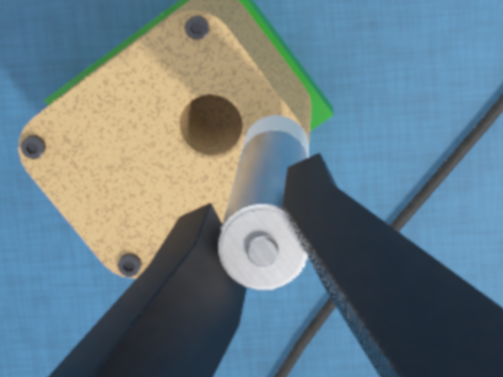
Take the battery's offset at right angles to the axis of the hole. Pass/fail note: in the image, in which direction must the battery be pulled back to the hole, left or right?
Left
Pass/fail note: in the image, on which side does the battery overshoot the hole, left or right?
Right
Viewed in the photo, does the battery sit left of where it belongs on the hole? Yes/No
No
